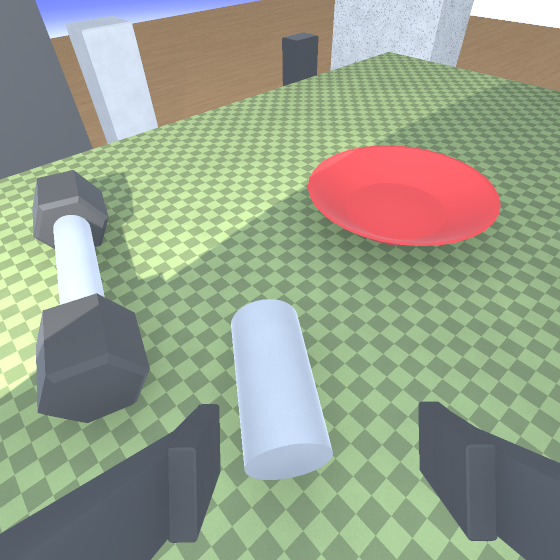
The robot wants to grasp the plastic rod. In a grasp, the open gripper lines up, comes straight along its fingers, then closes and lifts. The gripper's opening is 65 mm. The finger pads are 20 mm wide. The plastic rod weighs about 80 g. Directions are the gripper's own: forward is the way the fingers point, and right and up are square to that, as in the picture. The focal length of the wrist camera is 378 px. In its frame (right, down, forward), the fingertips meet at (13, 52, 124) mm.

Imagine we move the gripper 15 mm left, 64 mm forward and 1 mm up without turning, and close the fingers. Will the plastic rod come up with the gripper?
Yes.

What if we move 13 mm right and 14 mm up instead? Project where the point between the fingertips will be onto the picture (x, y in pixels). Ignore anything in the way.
(357, 393)

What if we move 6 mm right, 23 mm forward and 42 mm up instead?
(326, 305)

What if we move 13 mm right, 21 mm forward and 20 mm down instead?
(347, 466)
